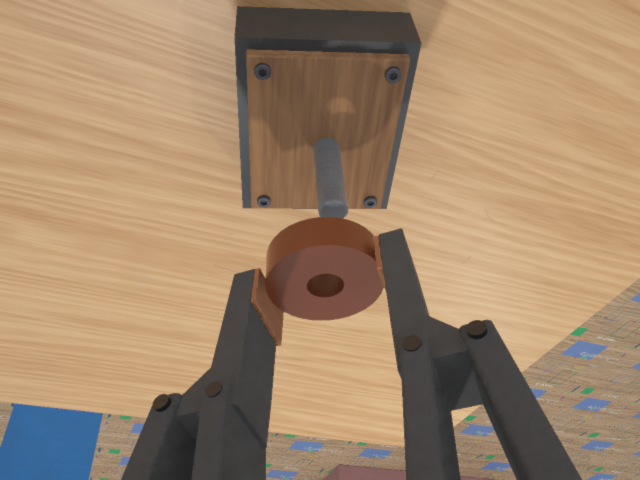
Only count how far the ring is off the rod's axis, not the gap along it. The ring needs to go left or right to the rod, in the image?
Right
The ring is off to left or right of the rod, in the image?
Left
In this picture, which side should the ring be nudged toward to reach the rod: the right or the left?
It should be nudged toward the right.
